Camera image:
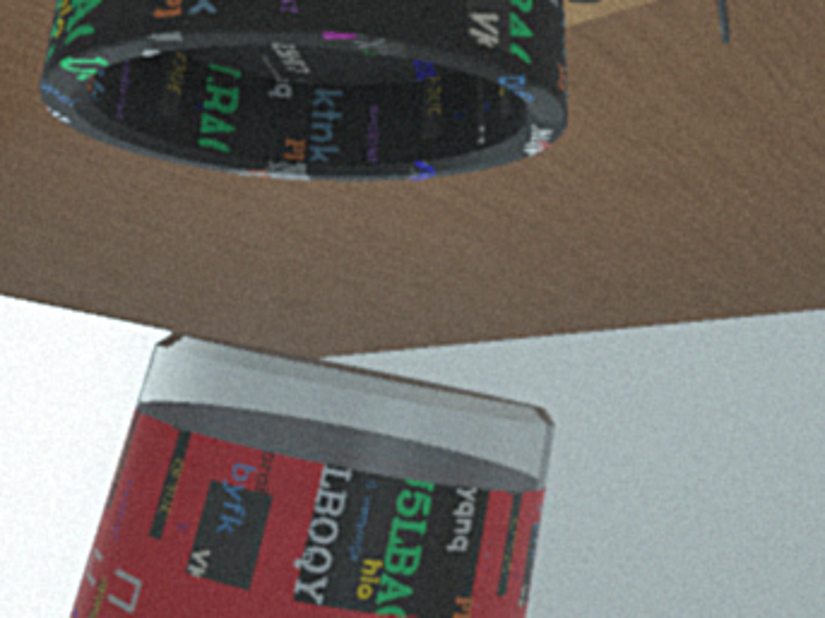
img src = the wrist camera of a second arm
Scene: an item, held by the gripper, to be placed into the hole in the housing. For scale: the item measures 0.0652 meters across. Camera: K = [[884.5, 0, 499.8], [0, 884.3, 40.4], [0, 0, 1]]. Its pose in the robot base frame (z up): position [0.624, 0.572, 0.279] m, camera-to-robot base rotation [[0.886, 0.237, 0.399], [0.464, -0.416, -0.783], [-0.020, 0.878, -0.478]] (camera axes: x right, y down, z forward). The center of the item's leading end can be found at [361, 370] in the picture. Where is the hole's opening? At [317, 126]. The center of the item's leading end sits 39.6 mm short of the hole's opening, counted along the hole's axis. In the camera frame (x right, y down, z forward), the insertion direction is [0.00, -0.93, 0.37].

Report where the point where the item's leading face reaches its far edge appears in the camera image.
[358, 366]
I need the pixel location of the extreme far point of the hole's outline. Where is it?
[319, 174]
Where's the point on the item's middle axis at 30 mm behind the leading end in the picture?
[313, 577]
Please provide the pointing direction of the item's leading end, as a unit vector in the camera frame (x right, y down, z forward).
[0.19, -0.92, 0.35]
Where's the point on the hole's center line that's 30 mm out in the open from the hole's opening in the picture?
[302, 306]
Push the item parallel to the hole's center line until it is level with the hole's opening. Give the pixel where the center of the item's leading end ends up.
[374, 136]
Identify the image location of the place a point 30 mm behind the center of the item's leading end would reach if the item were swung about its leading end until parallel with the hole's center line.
[350, 581]
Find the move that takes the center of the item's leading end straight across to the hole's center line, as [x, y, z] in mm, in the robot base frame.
[-11.1, 1.7, 1.0]
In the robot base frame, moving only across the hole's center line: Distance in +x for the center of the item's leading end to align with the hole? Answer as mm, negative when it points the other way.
-11
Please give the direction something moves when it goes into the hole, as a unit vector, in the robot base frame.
[-0.07, 0.10, -0.99]
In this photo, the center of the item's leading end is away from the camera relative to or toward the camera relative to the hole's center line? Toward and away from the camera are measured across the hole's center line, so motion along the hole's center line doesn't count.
away
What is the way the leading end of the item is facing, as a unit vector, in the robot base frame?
[0.09, 0.19, -0.98]
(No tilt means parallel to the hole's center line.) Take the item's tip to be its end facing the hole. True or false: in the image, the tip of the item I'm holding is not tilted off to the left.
True
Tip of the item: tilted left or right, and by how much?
Right by 11°
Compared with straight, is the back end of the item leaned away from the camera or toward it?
Away from the camera
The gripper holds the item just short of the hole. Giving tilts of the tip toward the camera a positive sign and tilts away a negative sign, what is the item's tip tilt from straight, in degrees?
+3°
